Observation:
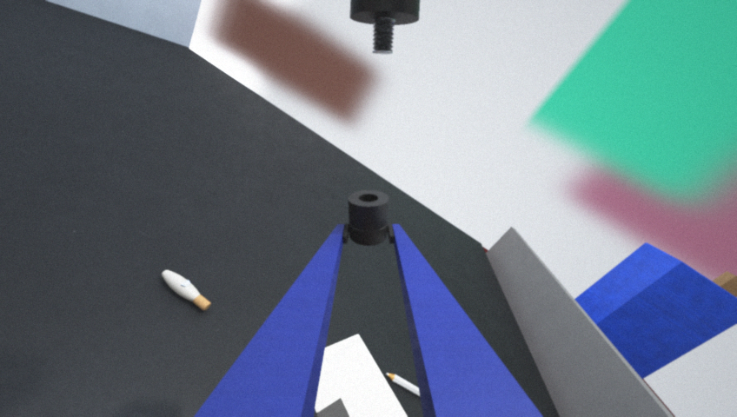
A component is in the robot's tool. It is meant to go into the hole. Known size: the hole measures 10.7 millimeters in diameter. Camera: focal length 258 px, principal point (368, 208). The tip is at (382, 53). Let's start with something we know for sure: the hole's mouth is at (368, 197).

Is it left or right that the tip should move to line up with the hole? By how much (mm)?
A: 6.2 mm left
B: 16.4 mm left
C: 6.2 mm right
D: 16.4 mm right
A
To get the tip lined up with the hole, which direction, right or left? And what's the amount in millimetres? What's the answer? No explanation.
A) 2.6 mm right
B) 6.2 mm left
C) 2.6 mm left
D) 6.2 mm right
B
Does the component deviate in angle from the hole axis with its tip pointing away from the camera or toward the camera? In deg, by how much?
Away, 0.8°
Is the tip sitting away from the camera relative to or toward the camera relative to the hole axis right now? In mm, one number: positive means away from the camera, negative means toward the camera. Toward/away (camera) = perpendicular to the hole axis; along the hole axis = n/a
+12.7
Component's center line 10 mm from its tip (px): (383, 27)
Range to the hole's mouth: 13.9 cm
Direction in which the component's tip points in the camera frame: [-0.03, 0.89, 0.45]
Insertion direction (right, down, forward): [0.00, 0.90, 0.44]
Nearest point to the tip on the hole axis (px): (368, 50)
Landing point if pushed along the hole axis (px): (379, 189)
